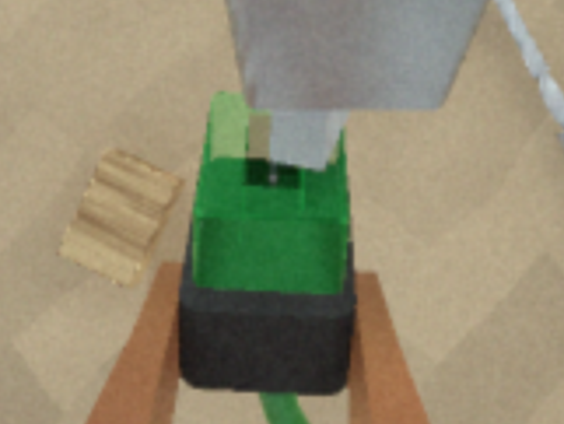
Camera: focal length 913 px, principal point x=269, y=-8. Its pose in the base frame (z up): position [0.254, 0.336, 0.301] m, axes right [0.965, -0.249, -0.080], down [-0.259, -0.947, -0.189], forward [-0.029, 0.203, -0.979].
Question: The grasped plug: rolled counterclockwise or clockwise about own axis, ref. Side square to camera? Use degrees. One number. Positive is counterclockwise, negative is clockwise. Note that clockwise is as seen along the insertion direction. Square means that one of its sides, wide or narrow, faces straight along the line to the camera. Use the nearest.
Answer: -14

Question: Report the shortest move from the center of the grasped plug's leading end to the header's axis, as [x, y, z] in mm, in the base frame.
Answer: [-3.7, 1.2, 0.2]

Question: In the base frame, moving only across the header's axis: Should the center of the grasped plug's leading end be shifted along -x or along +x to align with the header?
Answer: -x

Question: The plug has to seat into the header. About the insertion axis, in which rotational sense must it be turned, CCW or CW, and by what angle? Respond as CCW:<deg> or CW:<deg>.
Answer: CCW:16

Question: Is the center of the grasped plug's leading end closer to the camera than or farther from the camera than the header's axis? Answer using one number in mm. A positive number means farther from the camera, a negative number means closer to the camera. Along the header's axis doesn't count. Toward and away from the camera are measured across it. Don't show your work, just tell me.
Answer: 0

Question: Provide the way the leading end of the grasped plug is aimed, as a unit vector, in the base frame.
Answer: [-0.27, -0.76, -0.59]
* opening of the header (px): x=274, y=148
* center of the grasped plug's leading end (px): x=312, y=135
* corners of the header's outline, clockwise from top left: x=249, y=113, x=303, y=116, x=303, y=188, x=242, y=185
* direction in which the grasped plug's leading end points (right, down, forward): [-0.03, 0.90, 0.43]
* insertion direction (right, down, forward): [-0.04, 0.89, 0.45]
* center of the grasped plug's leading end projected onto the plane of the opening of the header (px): x=311, y=151
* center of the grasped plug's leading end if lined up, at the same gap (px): x=275, y=132
